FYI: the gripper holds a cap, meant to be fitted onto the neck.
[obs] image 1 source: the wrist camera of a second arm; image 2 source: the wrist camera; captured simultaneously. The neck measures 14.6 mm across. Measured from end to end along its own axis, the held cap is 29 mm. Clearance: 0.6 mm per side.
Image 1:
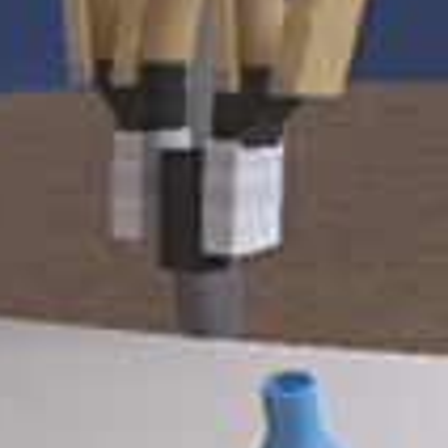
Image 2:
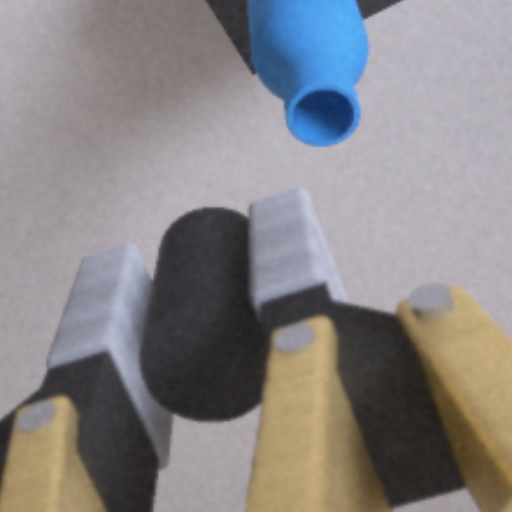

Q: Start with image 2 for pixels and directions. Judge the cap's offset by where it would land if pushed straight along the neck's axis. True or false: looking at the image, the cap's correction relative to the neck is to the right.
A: True
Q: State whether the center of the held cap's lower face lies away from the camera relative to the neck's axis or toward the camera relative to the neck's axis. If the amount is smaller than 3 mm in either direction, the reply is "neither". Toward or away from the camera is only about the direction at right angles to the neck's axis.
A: away
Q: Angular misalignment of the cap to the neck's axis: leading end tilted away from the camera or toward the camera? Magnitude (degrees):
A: away, 11 degrees
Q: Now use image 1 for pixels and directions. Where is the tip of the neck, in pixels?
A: (287, 382)
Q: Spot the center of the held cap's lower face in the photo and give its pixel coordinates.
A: (194, 265)
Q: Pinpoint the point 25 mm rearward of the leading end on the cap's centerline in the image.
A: (196, 167)
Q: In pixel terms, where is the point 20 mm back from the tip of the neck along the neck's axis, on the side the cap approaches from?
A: (278, 310)
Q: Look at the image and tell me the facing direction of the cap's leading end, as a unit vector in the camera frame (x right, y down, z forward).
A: [-0.06, 0.98, 0.16]
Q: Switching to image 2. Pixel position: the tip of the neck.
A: (323, 116)
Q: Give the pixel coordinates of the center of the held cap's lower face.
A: (214, 257)
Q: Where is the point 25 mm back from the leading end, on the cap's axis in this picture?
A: (209, 345)
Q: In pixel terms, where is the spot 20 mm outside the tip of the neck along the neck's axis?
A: (335, 175)
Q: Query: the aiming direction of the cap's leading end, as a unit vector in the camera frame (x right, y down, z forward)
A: [0.03, -0.28, 0.96]
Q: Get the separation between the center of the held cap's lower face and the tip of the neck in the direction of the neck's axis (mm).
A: 30.3 mm
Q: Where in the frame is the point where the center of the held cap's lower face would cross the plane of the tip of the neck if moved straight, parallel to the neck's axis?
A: (215, 156)
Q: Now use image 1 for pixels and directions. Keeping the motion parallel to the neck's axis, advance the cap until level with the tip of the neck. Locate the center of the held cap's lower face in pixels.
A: (210, 371)
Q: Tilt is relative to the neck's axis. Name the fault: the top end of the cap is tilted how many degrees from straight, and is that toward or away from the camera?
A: 7 degrees away from the camera
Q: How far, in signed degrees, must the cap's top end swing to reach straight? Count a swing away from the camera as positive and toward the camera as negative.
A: -7°
